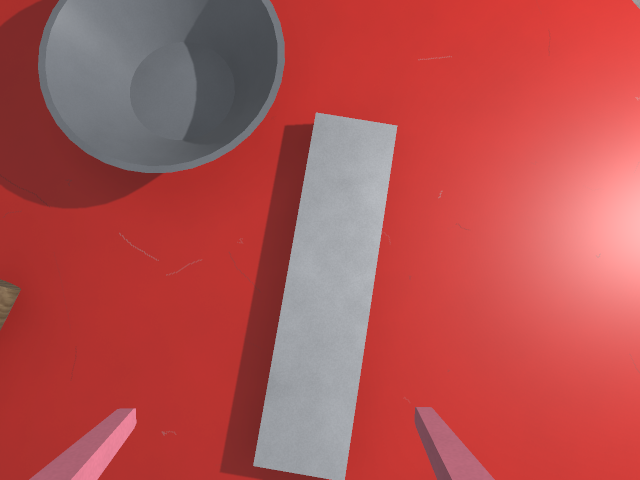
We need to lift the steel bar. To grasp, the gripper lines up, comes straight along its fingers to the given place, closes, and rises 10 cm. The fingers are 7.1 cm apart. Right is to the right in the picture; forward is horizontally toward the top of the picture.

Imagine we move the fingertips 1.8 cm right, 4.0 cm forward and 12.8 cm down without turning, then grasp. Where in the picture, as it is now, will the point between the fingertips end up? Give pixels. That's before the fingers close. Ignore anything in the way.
[331, 288]

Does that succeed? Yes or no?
Yes
